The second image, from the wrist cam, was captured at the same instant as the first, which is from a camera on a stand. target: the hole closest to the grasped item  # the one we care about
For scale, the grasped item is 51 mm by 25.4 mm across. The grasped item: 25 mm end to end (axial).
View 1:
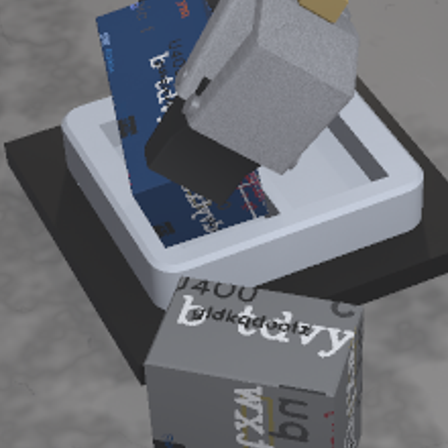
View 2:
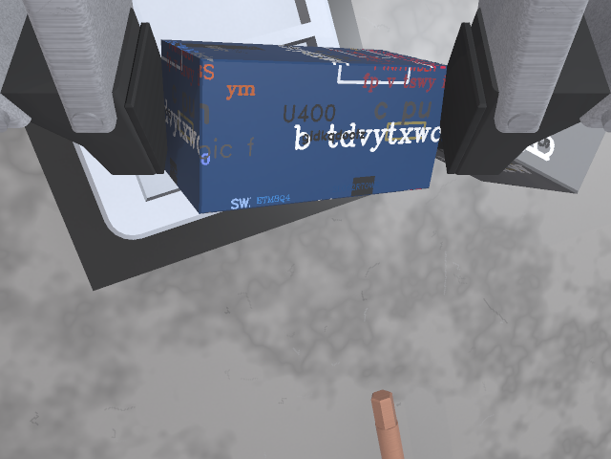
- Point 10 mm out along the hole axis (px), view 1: [184, 136]
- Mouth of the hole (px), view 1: [187, 168]
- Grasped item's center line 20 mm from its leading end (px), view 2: [323, 129]

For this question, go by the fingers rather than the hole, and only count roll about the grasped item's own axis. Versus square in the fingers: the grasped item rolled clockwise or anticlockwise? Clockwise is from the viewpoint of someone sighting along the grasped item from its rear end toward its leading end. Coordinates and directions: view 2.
Clockwise

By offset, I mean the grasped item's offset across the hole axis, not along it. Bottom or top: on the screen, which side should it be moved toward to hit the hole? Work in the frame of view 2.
bottom

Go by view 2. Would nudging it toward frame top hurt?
Yes
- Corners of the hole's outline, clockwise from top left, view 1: [98, 125], [192, 94], [280, 213], [181, 248]
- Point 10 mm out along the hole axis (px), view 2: [236, 115]

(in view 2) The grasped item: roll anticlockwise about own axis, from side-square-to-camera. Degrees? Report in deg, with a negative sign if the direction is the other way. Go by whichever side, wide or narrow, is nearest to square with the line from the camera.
25
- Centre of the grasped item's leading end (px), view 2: [278, 105]
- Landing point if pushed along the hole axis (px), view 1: [200, 190]
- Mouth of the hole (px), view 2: [231, 117]
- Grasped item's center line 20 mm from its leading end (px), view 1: [171, 96]

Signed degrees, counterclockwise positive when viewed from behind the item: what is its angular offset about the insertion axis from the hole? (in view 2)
-16

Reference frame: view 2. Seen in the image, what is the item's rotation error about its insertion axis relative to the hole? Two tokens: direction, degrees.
clockwise 16
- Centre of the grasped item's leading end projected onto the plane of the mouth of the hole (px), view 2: [267, 109]

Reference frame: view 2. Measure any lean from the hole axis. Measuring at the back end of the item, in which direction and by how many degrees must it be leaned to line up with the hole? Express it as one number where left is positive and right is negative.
+14°

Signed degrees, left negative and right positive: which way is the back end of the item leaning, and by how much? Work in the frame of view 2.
+14°
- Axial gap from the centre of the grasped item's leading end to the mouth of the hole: 1.44 cm

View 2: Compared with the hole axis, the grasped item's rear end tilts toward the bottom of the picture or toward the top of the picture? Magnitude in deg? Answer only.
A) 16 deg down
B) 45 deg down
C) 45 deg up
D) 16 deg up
A
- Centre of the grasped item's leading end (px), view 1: [196, 144]

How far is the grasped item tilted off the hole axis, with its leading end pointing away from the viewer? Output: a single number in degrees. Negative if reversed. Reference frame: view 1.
16

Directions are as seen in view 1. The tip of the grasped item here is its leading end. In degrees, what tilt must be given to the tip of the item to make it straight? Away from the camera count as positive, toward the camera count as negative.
-16°
